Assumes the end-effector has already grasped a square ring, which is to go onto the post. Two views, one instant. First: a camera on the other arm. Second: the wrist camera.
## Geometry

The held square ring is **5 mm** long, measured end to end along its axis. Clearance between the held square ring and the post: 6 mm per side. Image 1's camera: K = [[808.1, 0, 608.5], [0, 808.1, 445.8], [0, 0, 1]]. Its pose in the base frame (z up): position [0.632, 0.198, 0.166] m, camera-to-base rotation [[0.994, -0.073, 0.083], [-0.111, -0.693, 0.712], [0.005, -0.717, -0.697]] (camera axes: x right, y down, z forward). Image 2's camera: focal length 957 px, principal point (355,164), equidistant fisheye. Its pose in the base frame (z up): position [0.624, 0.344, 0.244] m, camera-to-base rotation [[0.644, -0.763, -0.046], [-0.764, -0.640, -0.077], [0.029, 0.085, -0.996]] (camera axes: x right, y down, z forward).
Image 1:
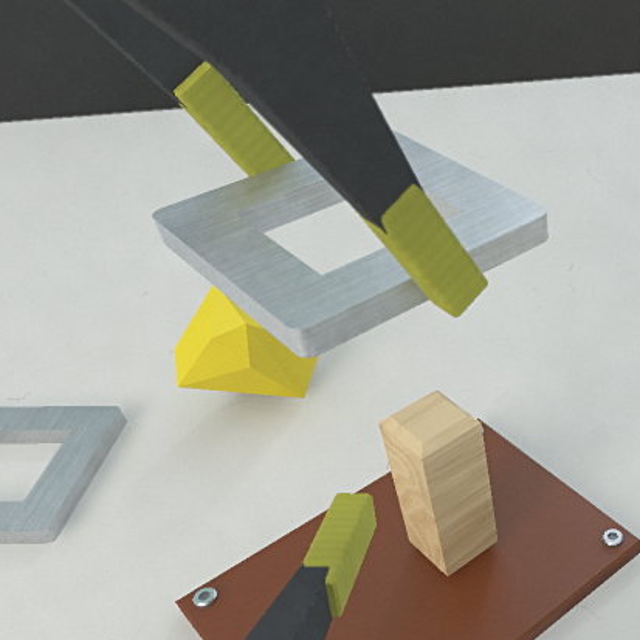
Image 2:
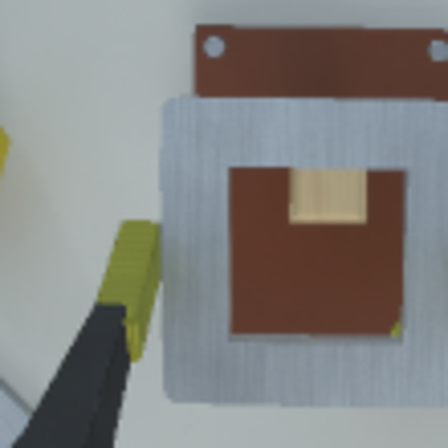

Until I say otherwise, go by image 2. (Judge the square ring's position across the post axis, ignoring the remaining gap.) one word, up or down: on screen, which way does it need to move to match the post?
up
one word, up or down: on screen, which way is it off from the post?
down
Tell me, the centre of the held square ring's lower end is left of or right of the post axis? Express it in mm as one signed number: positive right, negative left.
-2
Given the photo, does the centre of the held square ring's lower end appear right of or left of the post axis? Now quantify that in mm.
2 mm left
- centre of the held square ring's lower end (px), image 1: (357,240)
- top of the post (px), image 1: (428,415)
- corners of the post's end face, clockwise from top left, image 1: (389,415), (434,391), (467,415), (422,442)
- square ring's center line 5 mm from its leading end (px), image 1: (350,213)
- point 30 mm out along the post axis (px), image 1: (404,298)
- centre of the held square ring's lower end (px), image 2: (317,251)
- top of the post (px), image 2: (328,185)
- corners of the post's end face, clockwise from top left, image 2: (300,156), (357,157), (356,214), (299,213)
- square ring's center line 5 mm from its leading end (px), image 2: (316,257)
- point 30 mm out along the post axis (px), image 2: (328,204)
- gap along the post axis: 44 mm
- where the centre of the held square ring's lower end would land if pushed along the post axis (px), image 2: (319,214)
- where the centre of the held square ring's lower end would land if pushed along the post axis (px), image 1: (400,425)
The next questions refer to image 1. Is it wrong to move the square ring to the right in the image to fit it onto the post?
No
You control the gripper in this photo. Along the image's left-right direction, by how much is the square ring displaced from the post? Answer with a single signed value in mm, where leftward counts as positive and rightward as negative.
+6 mm
